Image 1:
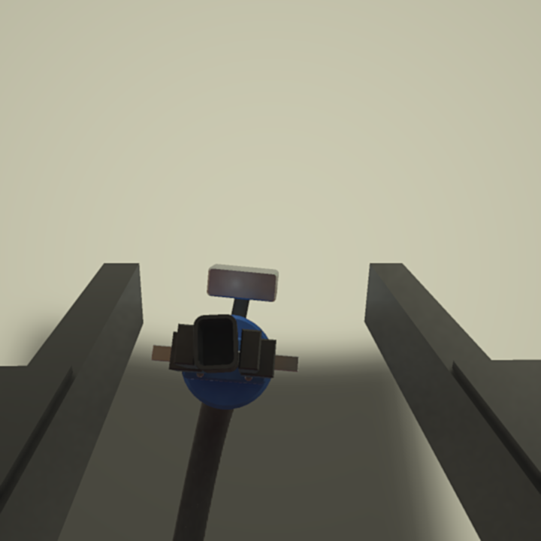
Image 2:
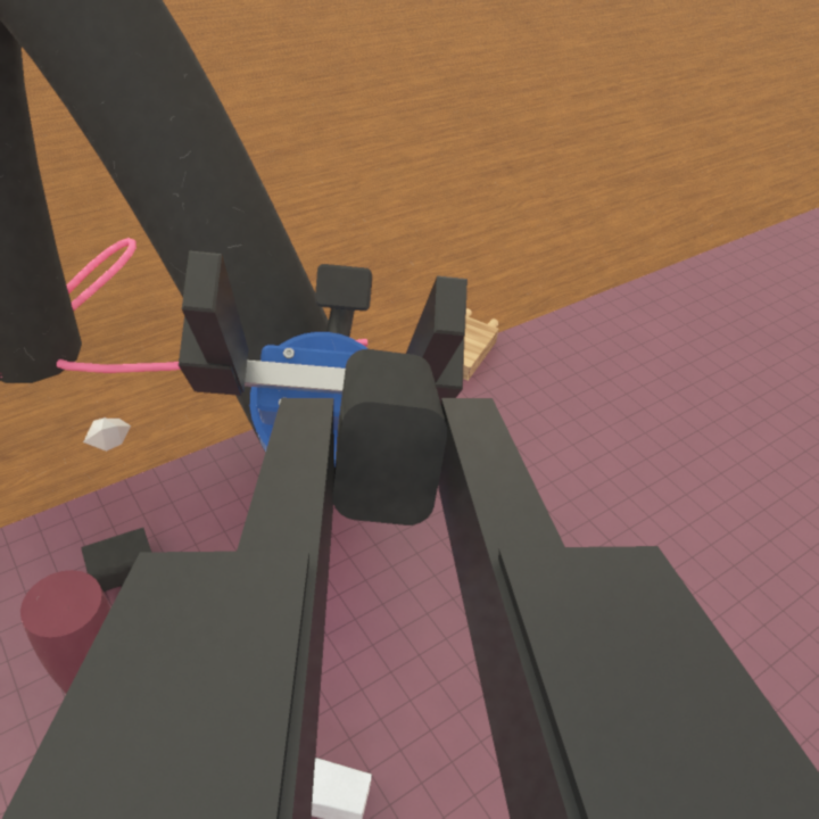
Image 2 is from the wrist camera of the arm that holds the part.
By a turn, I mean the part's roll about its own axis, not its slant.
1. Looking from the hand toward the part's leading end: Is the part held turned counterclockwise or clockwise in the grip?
clockwise

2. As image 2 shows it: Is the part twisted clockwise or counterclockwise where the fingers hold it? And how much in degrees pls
clockwise, 7 degrees

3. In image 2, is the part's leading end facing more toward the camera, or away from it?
away

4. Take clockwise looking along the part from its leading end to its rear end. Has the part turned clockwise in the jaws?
no
